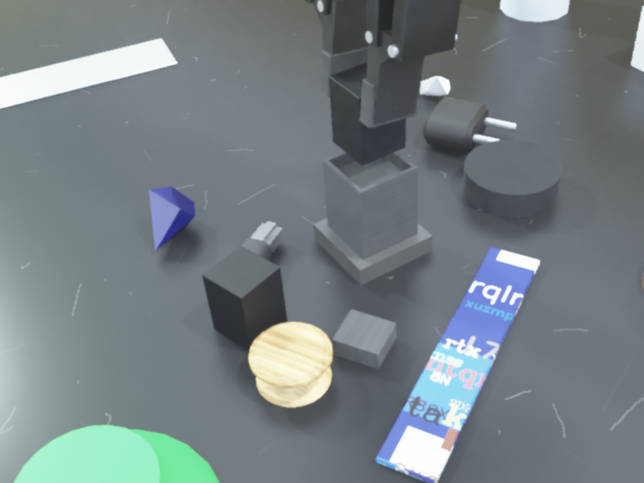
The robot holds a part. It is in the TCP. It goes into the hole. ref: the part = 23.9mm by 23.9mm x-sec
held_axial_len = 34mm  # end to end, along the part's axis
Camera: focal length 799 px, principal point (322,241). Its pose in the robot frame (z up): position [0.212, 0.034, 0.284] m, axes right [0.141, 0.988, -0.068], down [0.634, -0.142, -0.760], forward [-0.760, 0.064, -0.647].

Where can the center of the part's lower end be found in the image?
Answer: (368,145)
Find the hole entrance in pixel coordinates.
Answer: (369,163)
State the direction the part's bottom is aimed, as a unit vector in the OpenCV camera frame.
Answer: [0.06, 0.76, 0.65]
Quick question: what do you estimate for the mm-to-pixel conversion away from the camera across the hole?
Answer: 1.2
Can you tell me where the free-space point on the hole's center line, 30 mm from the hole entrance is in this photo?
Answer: (367,107)
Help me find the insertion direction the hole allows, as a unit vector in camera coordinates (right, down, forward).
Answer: [0.07, 0.76, 0.65]
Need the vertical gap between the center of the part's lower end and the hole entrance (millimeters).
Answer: 10.0 mm
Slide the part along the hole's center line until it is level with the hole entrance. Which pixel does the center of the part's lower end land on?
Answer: (369,163)
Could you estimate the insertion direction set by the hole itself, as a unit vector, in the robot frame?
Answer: [0.00, 0.00, -1.00]
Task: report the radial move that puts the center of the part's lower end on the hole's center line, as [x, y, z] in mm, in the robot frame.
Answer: [0.4, -0.1, 0.0]
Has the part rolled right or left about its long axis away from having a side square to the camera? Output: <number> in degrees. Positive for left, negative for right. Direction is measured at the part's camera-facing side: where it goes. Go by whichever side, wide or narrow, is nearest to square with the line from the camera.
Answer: -33
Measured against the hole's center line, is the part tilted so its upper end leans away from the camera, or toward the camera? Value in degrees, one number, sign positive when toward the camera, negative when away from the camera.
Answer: 0
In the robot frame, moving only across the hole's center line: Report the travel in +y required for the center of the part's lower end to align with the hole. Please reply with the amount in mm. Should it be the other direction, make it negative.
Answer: -0.1
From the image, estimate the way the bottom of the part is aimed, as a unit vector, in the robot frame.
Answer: [0.00, 0.00, -1.00]
